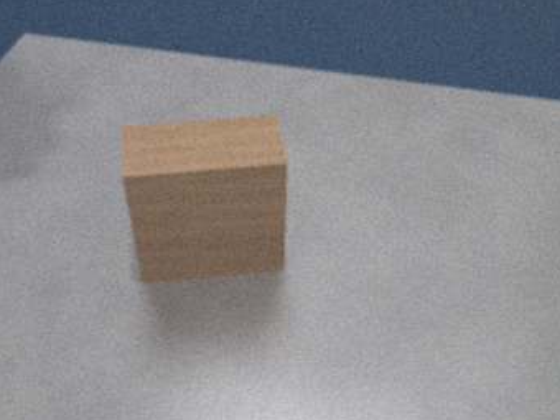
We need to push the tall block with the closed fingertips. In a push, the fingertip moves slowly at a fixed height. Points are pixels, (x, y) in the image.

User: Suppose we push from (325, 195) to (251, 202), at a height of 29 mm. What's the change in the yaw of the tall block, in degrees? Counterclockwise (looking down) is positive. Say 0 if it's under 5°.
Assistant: 0
